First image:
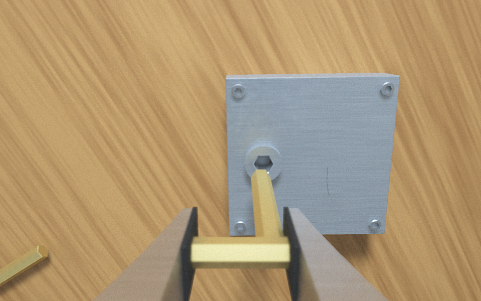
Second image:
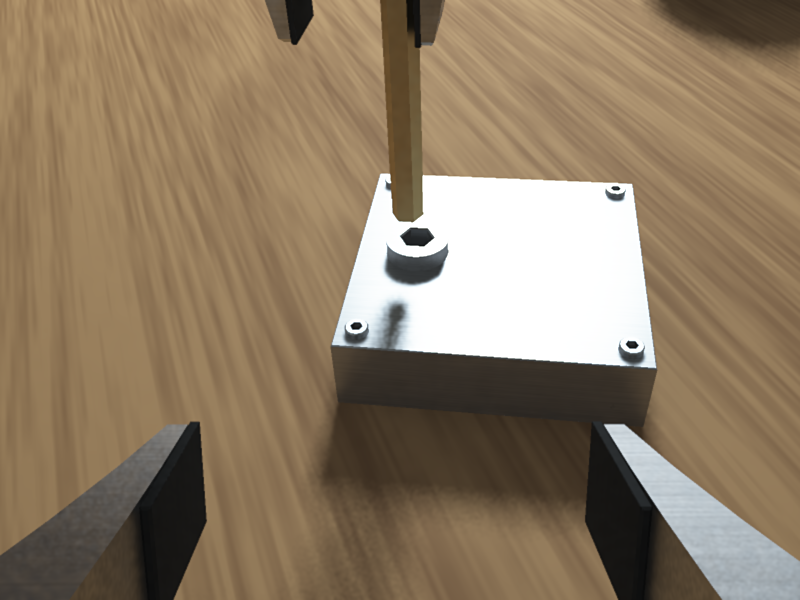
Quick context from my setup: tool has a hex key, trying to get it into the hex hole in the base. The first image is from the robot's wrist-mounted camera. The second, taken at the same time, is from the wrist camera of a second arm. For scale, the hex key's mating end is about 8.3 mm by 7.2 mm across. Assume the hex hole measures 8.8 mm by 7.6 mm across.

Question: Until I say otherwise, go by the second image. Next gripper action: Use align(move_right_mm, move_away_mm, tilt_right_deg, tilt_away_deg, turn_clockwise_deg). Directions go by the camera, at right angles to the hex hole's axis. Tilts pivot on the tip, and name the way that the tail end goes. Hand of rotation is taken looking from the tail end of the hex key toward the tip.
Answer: align(2.2, 2.6, 0, 0, -1)
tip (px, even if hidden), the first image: (260, 177)
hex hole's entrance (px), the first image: (263, 164)
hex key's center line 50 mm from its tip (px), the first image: (269, 233)
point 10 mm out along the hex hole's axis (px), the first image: (265, 171)
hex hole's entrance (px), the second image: (417, 236)
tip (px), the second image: (407, 215)
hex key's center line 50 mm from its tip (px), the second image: (400, 26)
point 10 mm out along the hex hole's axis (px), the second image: (416, 205)
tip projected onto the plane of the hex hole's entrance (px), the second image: (409, 242)
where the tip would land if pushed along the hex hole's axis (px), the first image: (259, 170)
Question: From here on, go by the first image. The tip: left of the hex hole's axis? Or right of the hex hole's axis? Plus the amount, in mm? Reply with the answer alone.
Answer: left, 2.3 mm
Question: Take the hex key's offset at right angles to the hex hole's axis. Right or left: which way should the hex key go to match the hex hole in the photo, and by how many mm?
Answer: Right, 2.3 mm
